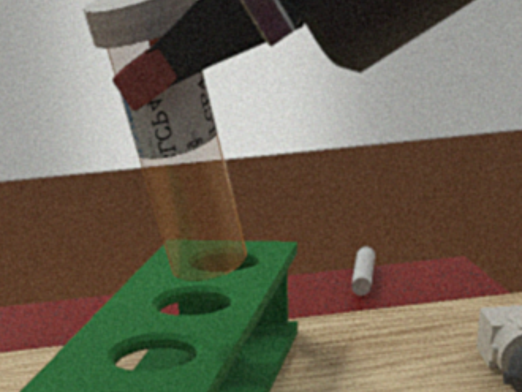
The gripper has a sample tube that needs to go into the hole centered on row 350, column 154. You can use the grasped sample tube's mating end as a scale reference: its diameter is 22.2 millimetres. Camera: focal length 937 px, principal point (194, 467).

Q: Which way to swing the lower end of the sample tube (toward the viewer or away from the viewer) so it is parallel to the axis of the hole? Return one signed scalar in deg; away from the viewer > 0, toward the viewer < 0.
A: -6

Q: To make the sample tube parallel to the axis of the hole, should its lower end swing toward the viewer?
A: Yes

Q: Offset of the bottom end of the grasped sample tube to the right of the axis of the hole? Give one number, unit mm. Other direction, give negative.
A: 18

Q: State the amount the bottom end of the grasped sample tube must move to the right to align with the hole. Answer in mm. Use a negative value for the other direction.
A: -18

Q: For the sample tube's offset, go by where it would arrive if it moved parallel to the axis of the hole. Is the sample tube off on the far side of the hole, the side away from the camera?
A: Yes

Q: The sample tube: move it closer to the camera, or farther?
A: Closer

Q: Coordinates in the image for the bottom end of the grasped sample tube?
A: (210, 264)

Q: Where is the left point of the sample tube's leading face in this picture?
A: (176, 273)

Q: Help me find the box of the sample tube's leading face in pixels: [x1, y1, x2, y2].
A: [177, 248, 243, 281]

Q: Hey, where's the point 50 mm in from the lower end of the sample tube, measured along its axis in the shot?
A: (163, 90)

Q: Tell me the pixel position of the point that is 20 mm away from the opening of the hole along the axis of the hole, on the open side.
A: (148, 286)

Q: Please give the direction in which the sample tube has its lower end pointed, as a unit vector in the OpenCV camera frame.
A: [0.25, 0.78, 0.58]

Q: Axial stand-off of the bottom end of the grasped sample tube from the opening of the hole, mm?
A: 24 mm

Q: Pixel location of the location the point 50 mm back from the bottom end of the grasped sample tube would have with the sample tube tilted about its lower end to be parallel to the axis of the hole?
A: (198, 80)

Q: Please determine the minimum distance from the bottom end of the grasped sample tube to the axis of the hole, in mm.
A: 19 mm
